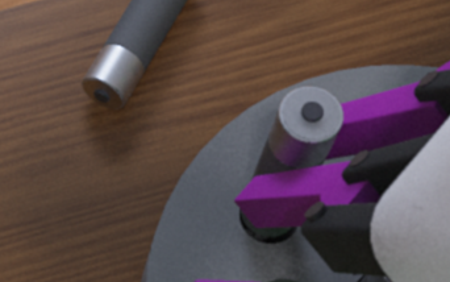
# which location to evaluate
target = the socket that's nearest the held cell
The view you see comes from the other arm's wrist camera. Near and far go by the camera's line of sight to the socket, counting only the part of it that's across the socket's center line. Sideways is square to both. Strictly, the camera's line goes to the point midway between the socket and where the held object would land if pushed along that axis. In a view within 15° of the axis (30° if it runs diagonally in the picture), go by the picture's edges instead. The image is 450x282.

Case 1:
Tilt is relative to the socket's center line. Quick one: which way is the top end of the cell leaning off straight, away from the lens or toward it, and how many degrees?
Away from the lens, 2°
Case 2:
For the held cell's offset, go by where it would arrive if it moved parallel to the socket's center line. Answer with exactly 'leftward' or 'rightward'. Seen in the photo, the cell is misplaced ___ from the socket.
leftward
